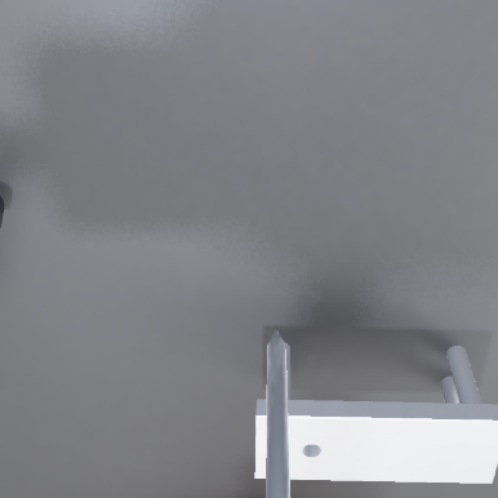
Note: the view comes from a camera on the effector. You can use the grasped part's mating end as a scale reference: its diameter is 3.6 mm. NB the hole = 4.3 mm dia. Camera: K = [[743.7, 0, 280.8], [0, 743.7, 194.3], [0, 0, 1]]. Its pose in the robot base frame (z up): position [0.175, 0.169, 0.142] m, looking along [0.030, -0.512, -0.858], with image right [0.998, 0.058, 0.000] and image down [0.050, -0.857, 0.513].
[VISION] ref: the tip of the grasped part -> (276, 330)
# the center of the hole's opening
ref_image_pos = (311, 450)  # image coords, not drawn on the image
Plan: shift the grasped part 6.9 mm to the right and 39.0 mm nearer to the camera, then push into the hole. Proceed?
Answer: No. That move goes the wrong way. Swing the grasped part's tail end 7 degrees further from the camera, pivoting on its tip. Shift the grasped part 6.9 mm to the right and 39.0 mm further from the camera. Then guide it straight in.

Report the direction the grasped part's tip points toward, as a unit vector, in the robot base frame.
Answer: [-0.01, -0.12, -0.99]

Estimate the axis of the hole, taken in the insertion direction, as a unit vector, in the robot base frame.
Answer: [0.00, 0.00, -1.00]

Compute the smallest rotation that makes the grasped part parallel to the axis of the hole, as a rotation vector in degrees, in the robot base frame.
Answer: [7, 0, 0]

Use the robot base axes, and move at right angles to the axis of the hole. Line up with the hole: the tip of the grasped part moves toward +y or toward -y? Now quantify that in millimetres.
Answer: -y, 38.3 mm

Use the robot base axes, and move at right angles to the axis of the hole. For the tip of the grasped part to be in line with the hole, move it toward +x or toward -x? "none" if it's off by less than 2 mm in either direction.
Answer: +x

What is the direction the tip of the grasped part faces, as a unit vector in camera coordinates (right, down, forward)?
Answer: [-0.01, -0.41, 0.91]

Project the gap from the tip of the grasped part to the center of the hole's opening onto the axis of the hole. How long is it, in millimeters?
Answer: 3.6 mm

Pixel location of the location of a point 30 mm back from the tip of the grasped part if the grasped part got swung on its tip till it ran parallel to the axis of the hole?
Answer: (275, 455)

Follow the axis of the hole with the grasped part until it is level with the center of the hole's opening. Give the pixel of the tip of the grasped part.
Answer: (276, 318)
